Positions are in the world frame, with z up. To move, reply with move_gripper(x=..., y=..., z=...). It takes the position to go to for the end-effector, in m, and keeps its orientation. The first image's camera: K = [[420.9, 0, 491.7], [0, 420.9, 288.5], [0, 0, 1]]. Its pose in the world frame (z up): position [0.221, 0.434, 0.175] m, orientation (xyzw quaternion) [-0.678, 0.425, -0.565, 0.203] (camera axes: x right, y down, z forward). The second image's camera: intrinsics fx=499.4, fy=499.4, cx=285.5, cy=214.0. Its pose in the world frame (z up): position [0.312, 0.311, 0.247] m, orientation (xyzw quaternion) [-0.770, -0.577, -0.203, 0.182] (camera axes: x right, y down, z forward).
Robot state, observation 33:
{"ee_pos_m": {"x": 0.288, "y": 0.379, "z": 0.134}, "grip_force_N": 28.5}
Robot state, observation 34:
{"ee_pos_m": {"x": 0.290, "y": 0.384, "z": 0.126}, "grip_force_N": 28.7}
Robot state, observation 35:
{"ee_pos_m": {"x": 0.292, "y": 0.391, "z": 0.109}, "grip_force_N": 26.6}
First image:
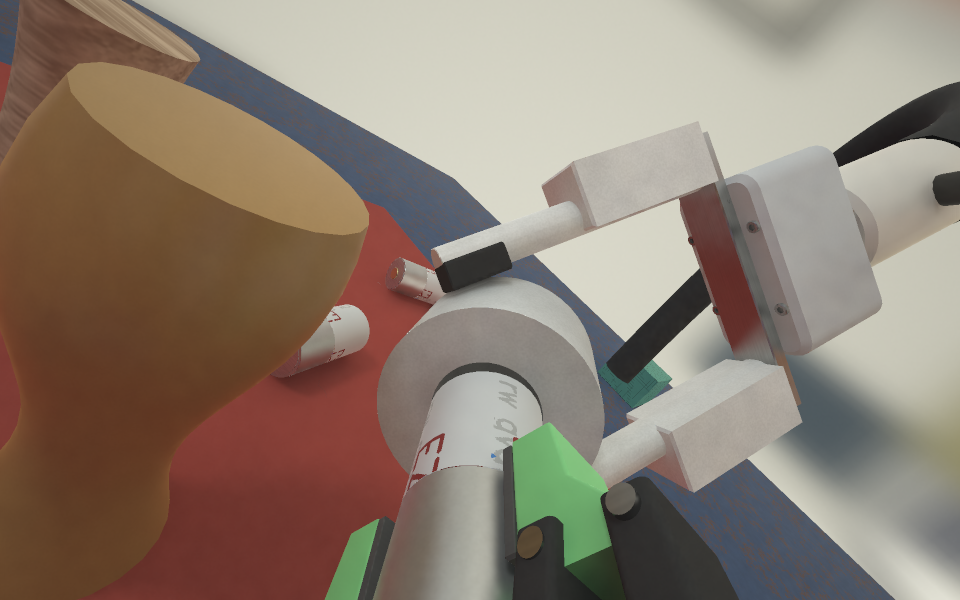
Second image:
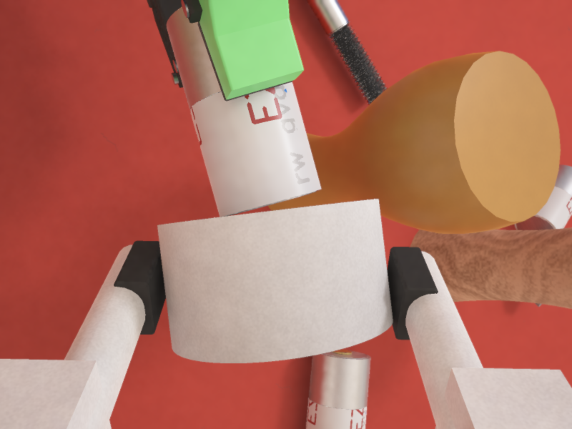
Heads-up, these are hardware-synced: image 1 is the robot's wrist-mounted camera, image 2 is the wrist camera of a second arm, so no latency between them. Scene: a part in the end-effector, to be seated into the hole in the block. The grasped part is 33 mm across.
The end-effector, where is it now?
{"x": 0.292, "y": 0.391, "z": 0.109}
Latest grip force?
26.6 N
